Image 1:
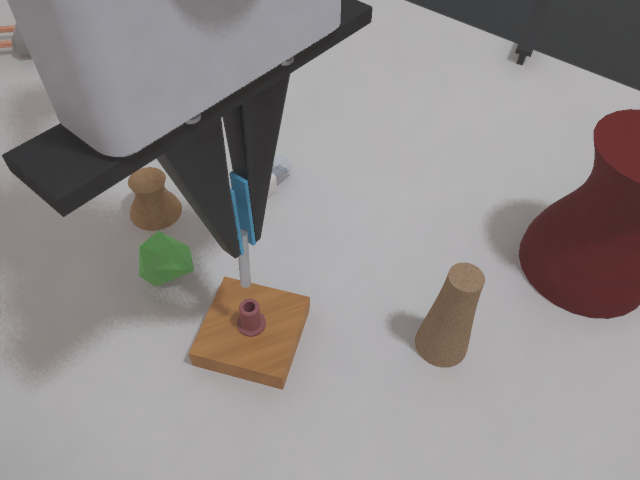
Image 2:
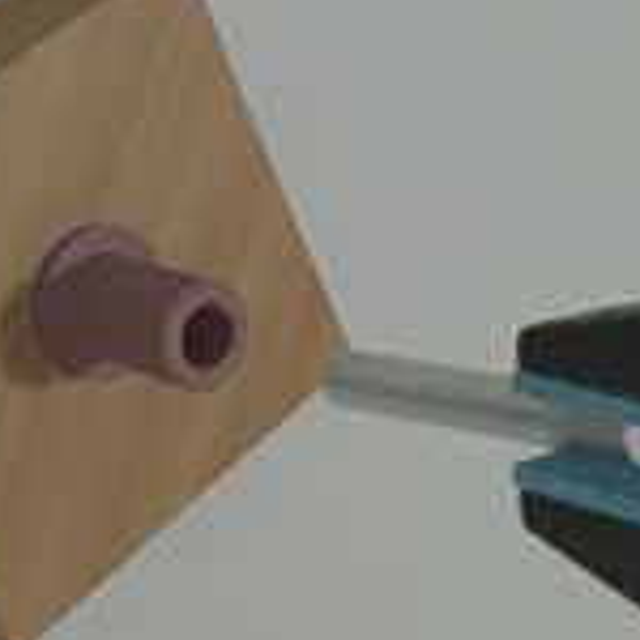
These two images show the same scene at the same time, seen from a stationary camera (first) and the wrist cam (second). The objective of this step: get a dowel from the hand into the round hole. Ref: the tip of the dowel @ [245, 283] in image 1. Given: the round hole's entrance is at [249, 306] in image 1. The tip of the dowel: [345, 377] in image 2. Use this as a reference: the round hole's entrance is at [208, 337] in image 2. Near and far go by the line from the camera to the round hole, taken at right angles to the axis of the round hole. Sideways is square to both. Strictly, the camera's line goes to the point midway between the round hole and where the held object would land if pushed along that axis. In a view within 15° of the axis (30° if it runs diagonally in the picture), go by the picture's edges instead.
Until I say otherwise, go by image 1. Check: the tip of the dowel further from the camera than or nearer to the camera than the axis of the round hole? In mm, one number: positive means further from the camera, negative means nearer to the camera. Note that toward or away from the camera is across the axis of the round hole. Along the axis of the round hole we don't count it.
0.7

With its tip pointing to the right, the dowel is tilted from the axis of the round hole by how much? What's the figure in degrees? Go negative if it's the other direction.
-2.2

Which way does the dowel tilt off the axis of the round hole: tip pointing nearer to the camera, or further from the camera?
nearer

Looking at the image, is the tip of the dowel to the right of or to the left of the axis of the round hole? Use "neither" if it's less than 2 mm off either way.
neither
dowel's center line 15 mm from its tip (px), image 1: [243, 258]
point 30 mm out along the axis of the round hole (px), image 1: [243, 263]
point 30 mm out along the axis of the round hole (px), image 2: [501, 422]
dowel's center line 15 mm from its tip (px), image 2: [494, 405]
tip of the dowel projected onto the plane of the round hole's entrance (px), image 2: [202, 334]
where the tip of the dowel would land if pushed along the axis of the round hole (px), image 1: [248, 305]
